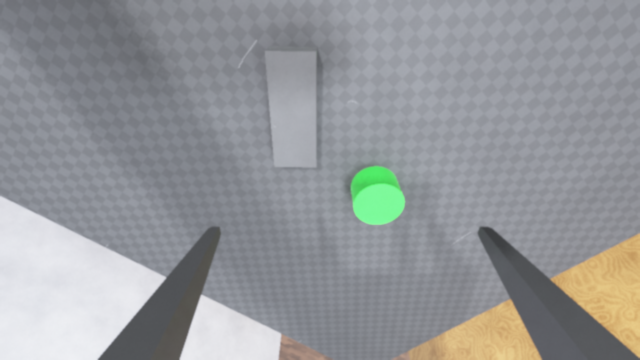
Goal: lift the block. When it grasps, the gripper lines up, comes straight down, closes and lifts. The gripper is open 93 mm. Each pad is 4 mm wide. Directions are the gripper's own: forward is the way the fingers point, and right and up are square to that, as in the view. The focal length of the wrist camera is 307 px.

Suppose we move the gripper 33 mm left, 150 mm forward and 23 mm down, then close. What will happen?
It's held firmly, and lifts cleanly.
